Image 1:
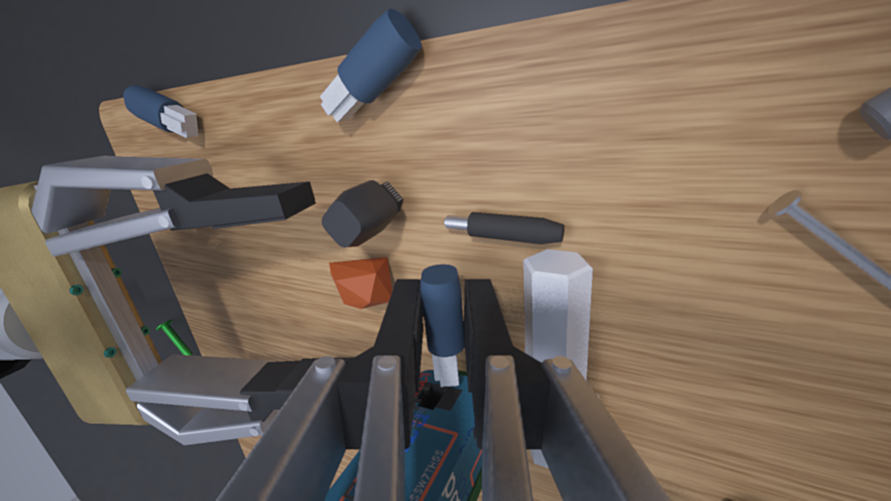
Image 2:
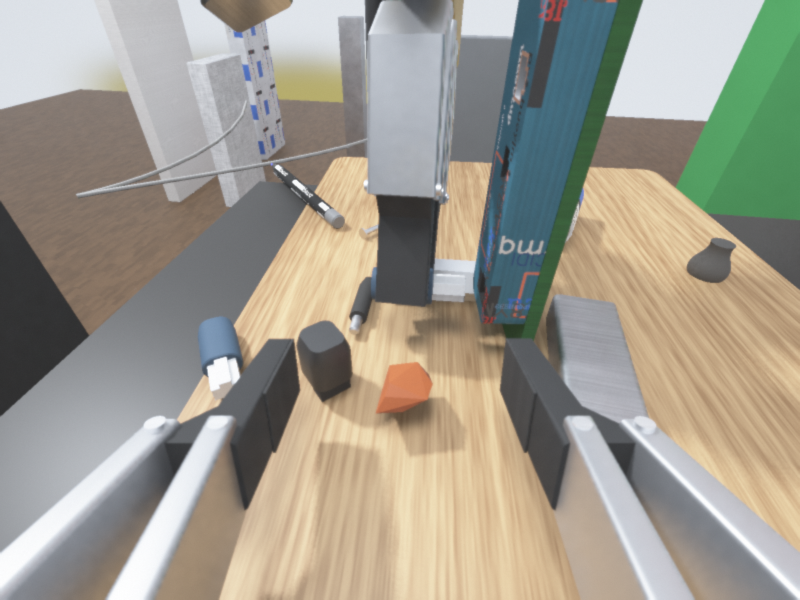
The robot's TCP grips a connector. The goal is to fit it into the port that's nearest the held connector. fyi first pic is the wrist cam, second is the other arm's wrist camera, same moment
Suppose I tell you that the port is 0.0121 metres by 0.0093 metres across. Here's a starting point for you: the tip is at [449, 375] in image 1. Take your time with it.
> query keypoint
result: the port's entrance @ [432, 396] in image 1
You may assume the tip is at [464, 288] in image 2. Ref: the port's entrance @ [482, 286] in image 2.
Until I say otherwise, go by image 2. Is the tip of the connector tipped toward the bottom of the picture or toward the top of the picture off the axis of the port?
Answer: down
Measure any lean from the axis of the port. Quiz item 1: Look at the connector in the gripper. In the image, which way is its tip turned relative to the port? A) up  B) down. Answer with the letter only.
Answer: B
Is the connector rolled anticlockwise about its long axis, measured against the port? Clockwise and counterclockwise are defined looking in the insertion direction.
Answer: yes
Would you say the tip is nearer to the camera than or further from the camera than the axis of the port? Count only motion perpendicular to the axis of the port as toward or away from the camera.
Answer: further
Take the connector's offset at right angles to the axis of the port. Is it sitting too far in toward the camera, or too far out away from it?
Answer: Too far out away from it
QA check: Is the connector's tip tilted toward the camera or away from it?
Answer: The tip is tilted 5° toward the camera.
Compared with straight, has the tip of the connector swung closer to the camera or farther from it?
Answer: closer
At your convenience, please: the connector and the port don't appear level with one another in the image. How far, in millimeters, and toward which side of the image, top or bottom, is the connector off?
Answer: Toward the bottom, 1.2 mm
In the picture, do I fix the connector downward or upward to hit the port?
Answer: Fix it upward in the picture.
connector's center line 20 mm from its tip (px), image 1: [445, 331]
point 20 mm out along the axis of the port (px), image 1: [422, 353]
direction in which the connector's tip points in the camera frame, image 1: [0.09, 0.92, 0.37]
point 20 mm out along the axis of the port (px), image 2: [438, 285]
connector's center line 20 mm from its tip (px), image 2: [422, 286]
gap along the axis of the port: 6.7 mm
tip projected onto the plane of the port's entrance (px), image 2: [478, 288]
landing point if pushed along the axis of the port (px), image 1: [452, 389]
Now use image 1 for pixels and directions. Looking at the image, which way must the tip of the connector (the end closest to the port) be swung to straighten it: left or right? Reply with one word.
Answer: right
